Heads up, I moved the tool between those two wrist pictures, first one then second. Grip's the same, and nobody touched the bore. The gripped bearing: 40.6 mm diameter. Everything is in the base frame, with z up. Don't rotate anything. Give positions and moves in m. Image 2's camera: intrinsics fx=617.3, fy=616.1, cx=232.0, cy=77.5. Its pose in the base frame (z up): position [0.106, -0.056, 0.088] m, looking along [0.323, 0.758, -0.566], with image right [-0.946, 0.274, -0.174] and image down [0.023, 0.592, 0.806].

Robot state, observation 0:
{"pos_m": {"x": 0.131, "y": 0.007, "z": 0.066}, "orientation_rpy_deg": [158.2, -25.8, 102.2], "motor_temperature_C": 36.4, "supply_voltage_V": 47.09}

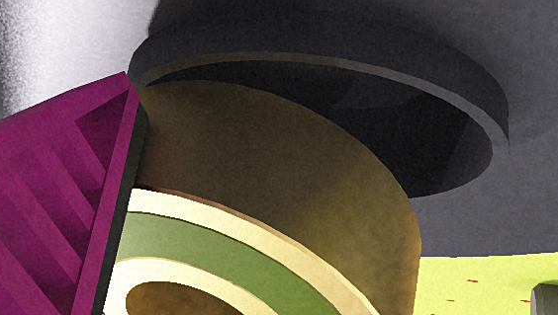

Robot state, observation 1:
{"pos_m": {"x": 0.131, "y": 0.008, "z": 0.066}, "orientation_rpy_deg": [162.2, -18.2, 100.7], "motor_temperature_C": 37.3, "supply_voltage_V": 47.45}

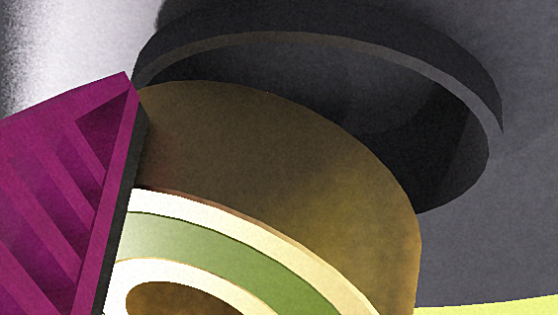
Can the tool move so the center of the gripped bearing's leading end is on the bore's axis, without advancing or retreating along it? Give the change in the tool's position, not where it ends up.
{"x": -0.007, "y": -0.001, "z": 0.000}
